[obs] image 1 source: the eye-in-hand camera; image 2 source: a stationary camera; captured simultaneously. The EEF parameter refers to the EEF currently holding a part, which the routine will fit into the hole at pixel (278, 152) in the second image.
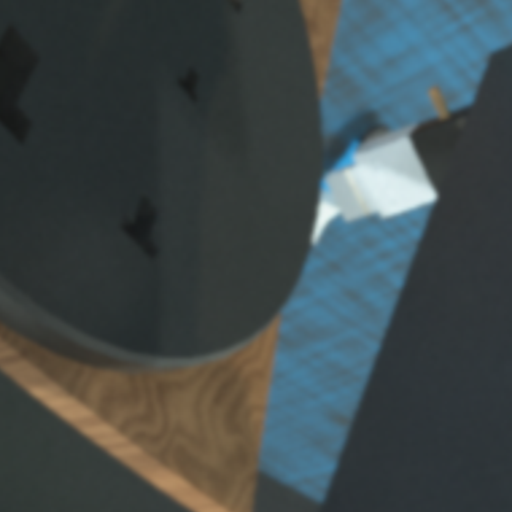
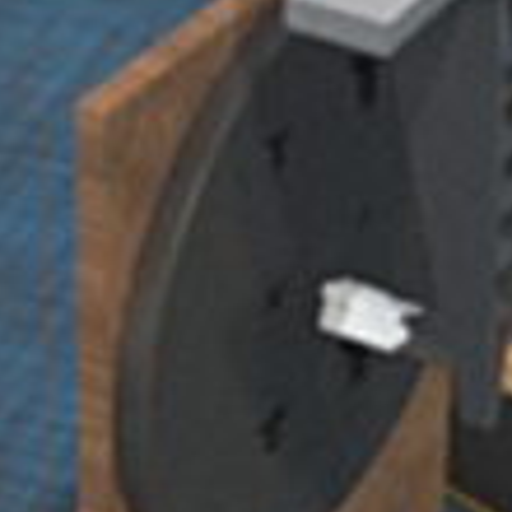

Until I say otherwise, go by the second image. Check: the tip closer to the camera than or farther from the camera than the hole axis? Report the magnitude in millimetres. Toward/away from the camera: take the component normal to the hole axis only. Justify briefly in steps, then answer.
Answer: The second image: tip at [330, 303], hole at [278, 152]
The first image: tip at [342, 190], hole at [144, 222]
Let g be the gap along the axis, d the offset away from the second image's camera, and s the offset downward in the second image
s ≈ 21.2 mm
In the second image it looks 16.6 mm out along the axis: 0.89 g + 0.45 d - 0.01 s = 16.6
In the first image it looks 4.8 mm across the axis (down is positive): -1.0 d - 0.04 s = 4.8
Solving: g = 21.7 mm, d = -5.6 mm
=> 5.6 mm closer
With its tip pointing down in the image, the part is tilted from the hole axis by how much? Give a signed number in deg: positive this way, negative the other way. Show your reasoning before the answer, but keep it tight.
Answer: Tip at [330, 303]
20 mm back along its center line: [435, 339]
If it were straight, that would be at [433, 341]
The difference has a component of 2.8 px up in the image
At about 6.09 px/mm, that's 2.8 / 6.09 = 0.5 mm
Its rear end leans asin(0.5 / 20) = 1° that way, so its tip points down in the image
=> 1
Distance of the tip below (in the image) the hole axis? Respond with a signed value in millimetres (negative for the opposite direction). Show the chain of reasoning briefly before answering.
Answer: Tip at [330, 303], hole at [278, 152]
Gap along the axis ≈ 21.6 mm
Pushed straight in, it lands at [222, 263]
Its miss has a component of 123.5 px down in the image
Scale that way ≈ 5.83 px/mm
Offset = 123.5 / 5.83 = 21.2 mm
=> 21.2
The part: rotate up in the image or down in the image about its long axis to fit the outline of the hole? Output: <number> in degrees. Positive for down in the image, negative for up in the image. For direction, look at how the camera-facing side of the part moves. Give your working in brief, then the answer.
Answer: Across its tip, its midline runs from [325, 325] to [335, 282]
Matched to the hole, that would run from [329, 322] to [330, 285]
So it's rolled about 26° up in the image
=> 26
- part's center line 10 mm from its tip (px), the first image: [399, 170]
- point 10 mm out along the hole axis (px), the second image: [327, 169]
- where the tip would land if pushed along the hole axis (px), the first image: [229, 226]
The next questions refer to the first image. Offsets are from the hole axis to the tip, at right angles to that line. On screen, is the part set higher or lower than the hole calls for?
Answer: lower
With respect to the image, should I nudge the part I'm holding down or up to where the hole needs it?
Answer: up
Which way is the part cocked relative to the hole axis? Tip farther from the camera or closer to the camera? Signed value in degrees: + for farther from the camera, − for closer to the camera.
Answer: 1
